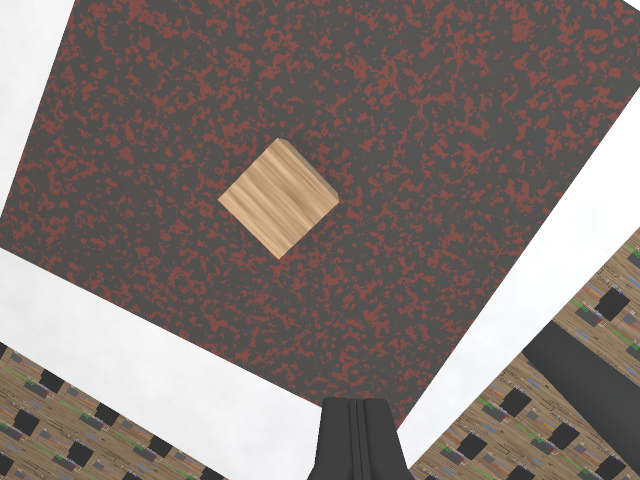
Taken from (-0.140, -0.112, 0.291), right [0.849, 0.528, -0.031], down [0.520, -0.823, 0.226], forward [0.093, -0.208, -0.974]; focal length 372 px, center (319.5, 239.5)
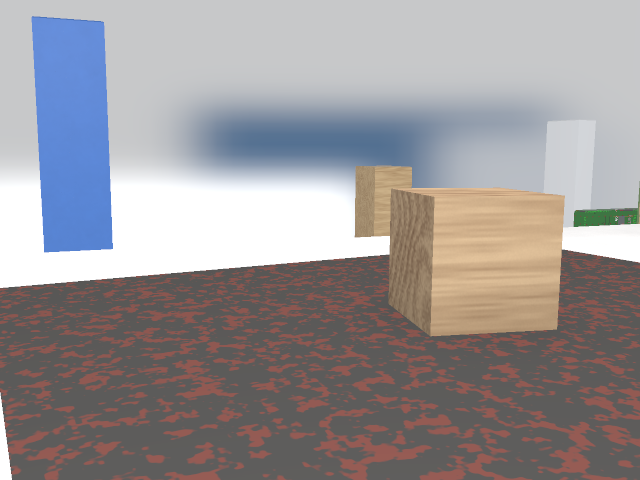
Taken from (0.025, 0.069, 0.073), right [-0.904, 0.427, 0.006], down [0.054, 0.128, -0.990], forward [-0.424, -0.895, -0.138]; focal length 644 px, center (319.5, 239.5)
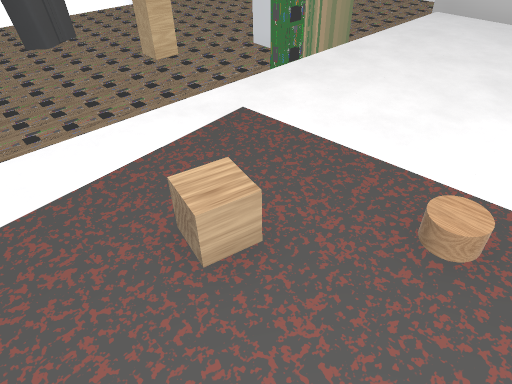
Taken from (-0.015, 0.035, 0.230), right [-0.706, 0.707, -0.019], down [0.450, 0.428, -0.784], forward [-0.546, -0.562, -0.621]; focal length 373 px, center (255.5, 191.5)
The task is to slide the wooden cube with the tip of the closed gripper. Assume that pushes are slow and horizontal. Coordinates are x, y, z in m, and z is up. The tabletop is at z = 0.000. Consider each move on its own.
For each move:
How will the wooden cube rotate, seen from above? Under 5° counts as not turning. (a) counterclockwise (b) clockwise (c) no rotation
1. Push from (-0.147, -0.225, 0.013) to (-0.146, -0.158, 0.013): a
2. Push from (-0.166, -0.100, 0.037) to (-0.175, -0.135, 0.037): a
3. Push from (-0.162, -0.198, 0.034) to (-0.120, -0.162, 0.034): a
